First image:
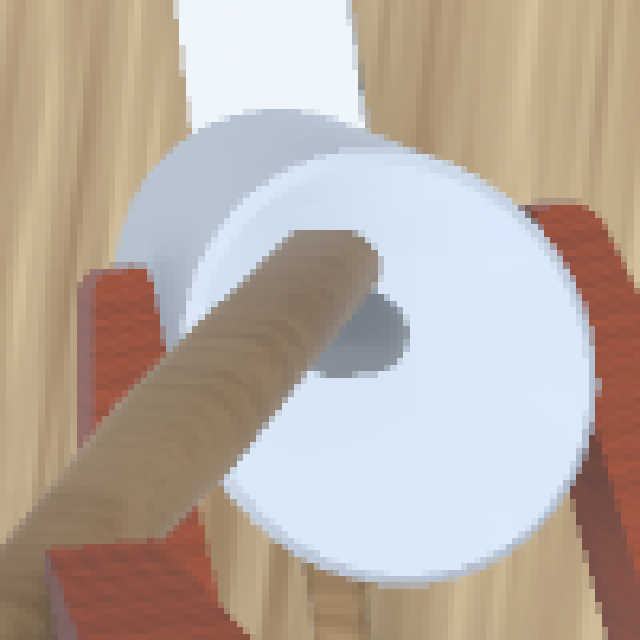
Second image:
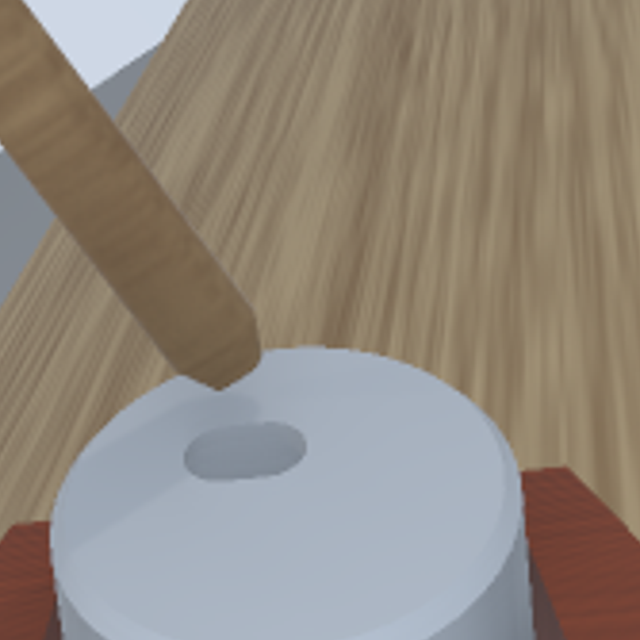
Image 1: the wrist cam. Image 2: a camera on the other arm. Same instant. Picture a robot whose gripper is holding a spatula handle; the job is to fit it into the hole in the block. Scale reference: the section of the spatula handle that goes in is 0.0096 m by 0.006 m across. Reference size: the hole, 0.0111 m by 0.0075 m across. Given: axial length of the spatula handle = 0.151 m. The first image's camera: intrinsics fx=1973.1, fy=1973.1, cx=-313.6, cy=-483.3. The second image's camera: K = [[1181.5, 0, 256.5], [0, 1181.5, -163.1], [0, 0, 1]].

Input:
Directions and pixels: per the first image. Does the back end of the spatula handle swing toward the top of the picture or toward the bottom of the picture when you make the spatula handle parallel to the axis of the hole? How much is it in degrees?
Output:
up, 4.6°
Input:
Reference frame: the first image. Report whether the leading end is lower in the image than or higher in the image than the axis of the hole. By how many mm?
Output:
higher, 8.1 mm
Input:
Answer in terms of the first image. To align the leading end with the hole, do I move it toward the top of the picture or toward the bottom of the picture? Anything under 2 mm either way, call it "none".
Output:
down
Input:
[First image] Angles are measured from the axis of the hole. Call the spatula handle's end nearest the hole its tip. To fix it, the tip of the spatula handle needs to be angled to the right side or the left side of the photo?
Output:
It needs to be angled to the left side.
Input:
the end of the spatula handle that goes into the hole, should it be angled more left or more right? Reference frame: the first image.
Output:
left
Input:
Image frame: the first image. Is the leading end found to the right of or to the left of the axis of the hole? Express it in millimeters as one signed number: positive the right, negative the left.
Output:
-1.6
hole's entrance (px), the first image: [351, 334]
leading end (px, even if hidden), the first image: [338, 252]
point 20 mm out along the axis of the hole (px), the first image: [420, 385]
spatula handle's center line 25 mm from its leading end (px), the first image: [275, 322]
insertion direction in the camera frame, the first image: [0.03, 0.19, 0.98]
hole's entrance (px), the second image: [245, 450]
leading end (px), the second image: [237, 369]
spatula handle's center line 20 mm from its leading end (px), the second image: [115, 208]
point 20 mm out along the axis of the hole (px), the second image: [220, 240]
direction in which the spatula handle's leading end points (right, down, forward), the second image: [0.57, 0.81, 0.13]
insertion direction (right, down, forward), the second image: [0.11, 0.99, 0.13]
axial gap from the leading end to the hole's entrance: 2.7 mm
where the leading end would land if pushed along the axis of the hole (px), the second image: [240, 395]
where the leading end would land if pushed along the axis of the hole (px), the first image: [330, 247]
